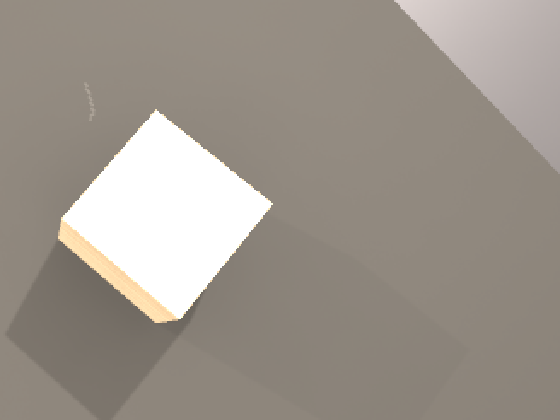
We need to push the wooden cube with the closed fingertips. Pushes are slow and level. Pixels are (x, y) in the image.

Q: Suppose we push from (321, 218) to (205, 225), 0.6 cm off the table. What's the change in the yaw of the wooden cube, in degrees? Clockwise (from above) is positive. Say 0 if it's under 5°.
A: 0
